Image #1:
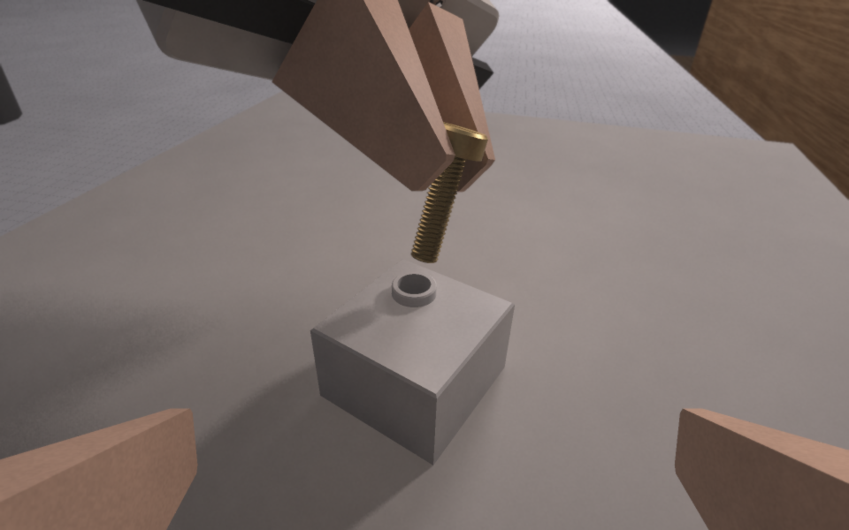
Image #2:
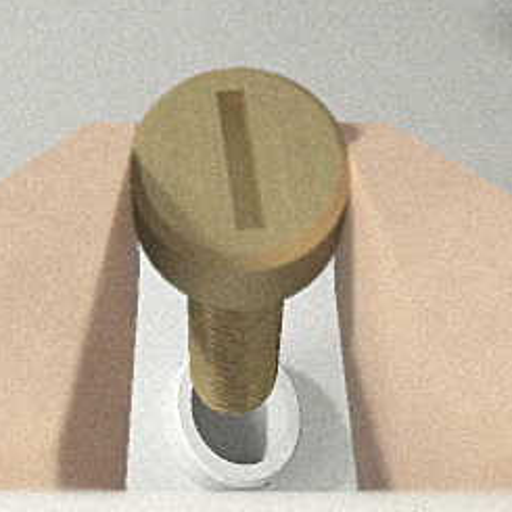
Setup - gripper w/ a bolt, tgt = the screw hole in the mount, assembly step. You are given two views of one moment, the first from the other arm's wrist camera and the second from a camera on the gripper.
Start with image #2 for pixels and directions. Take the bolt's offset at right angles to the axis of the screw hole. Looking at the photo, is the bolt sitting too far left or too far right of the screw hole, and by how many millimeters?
Too far left, 3.4 mm
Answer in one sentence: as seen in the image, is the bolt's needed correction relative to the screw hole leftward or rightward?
Its needed correction is rightward.
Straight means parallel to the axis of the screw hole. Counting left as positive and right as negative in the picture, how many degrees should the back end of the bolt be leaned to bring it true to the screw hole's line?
-20°
